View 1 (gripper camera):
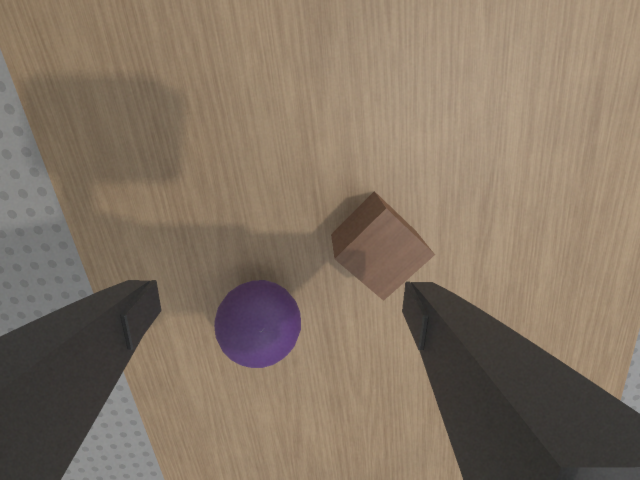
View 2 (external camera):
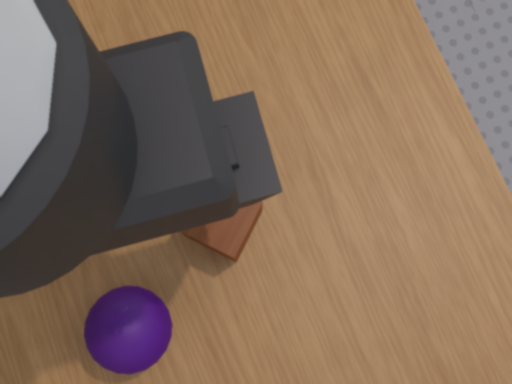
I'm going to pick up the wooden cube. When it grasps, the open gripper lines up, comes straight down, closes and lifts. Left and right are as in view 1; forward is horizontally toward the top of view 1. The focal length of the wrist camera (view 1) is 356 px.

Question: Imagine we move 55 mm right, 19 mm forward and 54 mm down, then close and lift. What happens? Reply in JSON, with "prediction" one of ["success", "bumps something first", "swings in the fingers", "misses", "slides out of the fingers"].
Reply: {"prediction": "slides out of the fingers"}

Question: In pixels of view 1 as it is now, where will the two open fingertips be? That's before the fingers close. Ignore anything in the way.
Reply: (316, 200) and (494, 202)

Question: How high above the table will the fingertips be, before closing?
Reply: 15 mm

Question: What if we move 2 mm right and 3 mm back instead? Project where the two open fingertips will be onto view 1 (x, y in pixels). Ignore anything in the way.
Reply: (167, 303) and (408, 304)

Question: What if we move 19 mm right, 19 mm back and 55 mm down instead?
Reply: (246, 273) and (411, 274)

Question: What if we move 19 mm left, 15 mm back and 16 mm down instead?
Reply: (134, 309) and (344, 309)

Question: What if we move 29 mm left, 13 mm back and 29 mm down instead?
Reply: (123, 288) and (319, 289)

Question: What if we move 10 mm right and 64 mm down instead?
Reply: (229, 231) and (393, 233)

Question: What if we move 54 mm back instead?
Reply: (181, 413) and (392, 413)

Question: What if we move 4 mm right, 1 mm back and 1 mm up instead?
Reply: (171, 299) and (416, 300)
